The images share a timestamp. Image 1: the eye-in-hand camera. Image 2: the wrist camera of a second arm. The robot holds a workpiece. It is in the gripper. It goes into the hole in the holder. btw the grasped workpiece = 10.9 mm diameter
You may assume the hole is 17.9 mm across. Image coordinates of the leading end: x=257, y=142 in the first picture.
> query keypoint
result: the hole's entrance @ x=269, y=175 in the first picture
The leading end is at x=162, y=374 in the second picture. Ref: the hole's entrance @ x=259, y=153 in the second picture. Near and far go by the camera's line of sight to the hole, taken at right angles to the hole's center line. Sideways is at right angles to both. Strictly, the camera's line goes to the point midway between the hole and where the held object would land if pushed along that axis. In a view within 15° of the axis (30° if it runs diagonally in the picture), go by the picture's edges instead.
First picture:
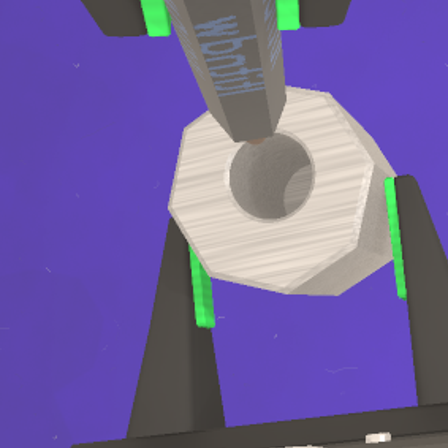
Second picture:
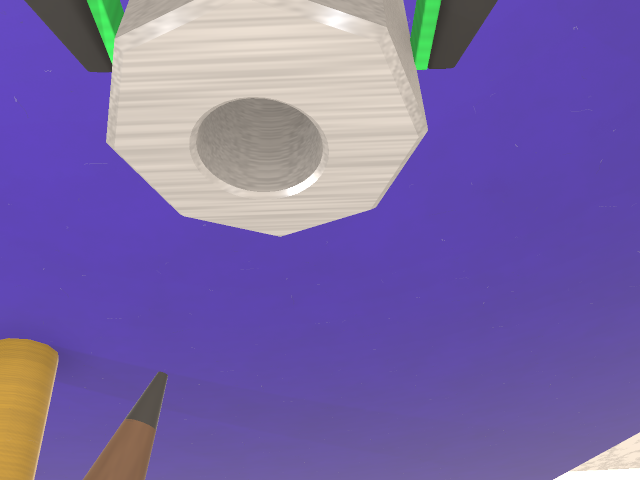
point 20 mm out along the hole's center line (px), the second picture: x=250, y=270

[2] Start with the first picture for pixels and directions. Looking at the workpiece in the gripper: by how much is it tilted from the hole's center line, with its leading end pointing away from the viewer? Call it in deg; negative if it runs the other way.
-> 11

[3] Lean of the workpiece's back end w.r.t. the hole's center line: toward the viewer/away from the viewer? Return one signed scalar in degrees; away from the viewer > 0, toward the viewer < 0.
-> -11
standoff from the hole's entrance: 33.3 mm
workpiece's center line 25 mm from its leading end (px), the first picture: x=246, y=100
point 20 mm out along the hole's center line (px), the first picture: x=237, y=160

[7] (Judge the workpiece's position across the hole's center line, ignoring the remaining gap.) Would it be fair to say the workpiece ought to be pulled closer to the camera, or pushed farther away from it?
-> pushed

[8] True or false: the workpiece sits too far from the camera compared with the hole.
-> False

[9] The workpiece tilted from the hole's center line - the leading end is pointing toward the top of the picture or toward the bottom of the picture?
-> down
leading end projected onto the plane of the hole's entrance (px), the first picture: x=307, y=171
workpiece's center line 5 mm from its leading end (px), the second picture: x=142, y=420

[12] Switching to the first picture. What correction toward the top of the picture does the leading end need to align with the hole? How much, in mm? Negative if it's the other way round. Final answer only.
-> -4.3
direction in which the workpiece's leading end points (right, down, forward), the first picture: [-0.01, 0.05, 1.00]
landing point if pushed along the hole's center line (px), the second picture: x=201, y=150
